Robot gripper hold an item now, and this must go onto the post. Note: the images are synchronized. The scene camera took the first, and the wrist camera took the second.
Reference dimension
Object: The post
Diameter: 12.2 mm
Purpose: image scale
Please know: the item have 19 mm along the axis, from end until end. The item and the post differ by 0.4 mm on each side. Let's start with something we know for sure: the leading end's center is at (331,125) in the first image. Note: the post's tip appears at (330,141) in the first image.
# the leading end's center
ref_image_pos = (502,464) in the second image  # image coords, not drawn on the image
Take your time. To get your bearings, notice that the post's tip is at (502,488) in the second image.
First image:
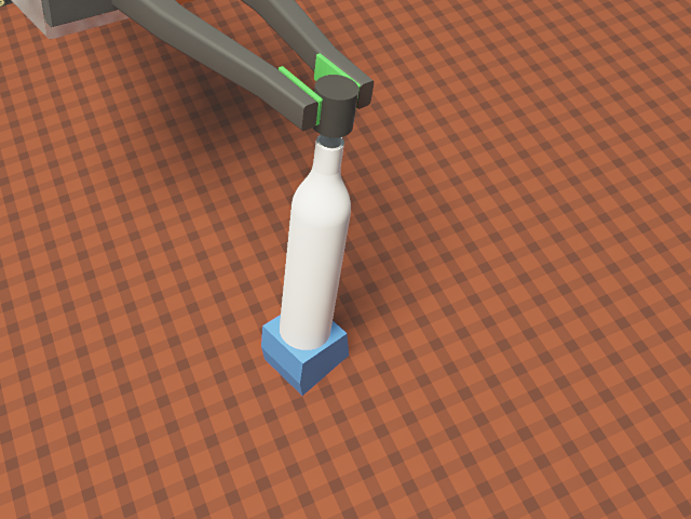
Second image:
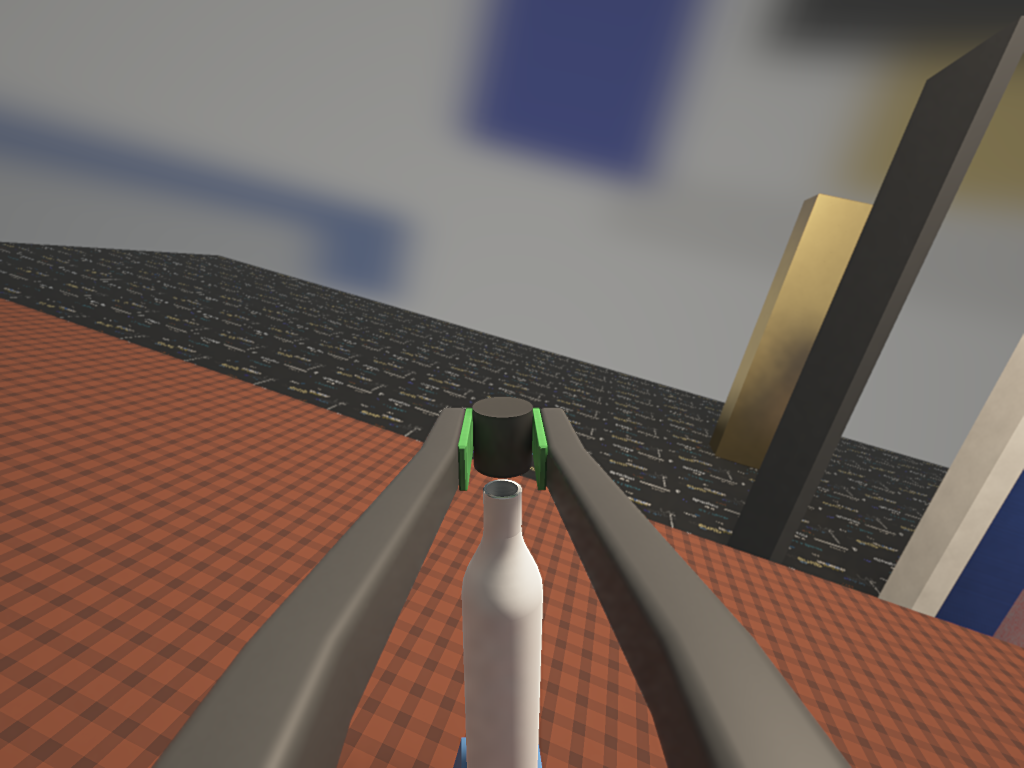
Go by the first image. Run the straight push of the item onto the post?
Yes. It's lined up and straight, so guide it straight on.
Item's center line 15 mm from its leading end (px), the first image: (335,95)
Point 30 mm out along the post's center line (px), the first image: (338,82)
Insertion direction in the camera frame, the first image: [-0.12, 0.69, 0.71]
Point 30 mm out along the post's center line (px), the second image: (502,398)
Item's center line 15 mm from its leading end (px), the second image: (502,419)
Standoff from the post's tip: 8.4 mm
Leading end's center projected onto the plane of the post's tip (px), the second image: (502,488)
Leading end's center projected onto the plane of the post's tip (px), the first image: (329,141)
